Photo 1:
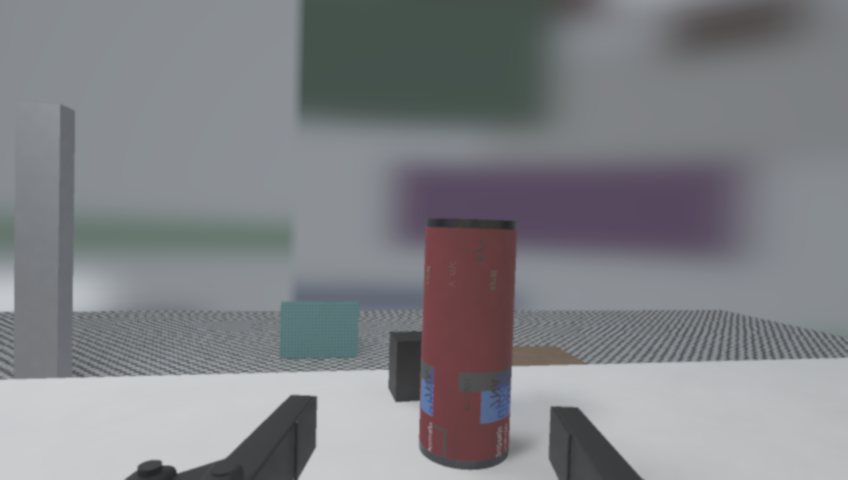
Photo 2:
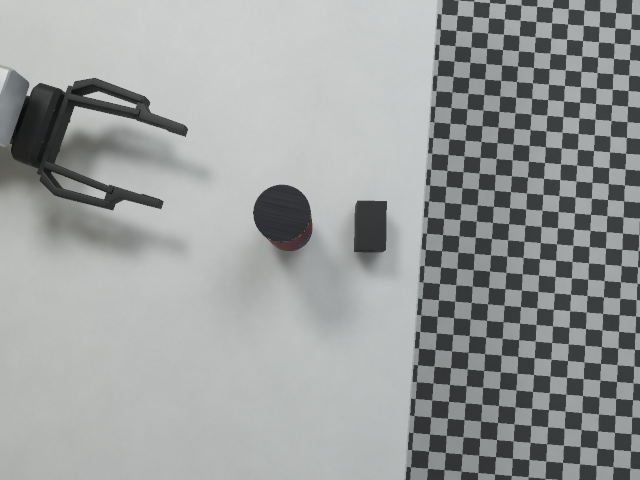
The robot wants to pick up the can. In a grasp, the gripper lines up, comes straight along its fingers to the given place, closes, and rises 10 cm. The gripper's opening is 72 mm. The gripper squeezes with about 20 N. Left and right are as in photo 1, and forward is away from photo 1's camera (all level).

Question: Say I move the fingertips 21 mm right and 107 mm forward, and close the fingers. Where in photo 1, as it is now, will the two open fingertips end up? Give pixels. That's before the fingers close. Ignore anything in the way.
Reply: [401, 340] and [535, 345]

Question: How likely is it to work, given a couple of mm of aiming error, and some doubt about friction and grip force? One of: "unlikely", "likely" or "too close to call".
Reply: unlikely

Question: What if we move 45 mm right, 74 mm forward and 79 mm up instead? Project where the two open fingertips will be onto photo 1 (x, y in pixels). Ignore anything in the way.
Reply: [453, 191] and [609, 196]

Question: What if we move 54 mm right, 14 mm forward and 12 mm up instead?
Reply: [484, 375] and [699, 384]

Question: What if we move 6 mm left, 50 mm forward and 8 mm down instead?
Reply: [331, 390] and [502, 398]

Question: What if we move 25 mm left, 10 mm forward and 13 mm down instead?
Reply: [249, 445] and [464, 456]

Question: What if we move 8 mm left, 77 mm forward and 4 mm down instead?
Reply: [337, 361] and [488, 367]

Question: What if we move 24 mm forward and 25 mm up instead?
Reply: [334, 325] and [533, 333]

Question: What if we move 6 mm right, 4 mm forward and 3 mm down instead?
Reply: [337, 425] and [563, 436]
